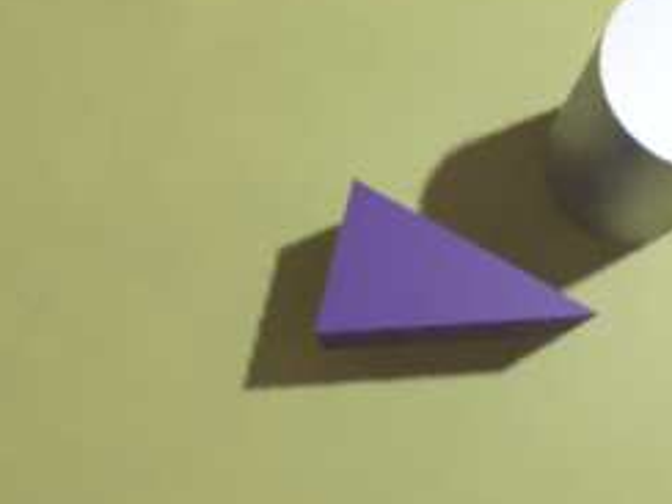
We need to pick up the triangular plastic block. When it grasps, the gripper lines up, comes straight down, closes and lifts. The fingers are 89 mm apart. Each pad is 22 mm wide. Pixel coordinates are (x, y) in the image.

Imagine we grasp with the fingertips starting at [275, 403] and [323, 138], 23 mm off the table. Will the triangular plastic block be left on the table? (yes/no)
yes
